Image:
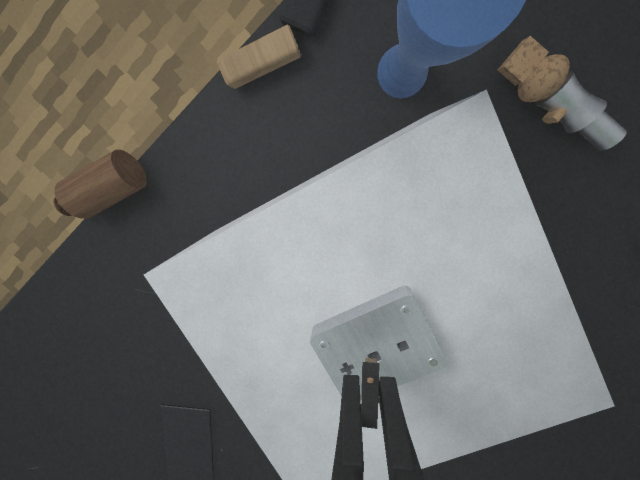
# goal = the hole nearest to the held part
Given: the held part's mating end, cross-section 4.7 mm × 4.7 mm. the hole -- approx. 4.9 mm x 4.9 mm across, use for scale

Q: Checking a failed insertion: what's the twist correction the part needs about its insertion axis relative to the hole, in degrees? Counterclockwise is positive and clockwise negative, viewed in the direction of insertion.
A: 28°
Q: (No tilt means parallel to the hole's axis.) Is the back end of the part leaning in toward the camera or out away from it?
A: toward
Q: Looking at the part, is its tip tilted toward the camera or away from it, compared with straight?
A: away
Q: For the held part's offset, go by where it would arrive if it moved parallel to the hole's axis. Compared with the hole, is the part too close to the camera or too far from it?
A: Too close
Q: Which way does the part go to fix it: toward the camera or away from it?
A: Away from the camera, 3.8 mm.
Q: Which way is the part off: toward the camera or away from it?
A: Toward the camera, 3.8 mm.
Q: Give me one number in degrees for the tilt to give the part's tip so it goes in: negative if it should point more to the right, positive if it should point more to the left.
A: +4°
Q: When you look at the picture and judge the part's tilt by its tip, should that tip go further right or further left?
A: The tip should go further left.
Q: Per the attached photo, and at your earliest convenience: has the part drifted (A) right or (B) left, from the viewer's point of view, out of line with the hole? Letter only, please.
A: B
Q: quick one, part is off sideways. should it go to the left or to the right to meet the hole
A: to the right
